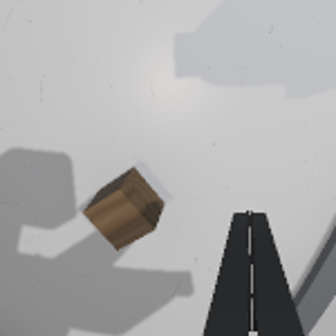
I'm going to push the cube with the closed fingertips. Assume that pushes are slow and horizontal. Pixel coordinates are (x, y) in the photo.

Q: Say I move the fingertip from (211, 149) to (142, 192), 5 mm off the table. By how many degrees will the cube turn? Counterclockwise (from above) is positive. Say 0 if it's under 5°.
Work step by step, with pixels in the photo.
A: In the photo, it goes mostly left.
The center of mass is at (125, 208). Projected to the push's height, it's at (129, 200).
The push's line passes through the center of mass.
Pushing left, through the center of mass, slides it with almost no turn.
Answer: 0
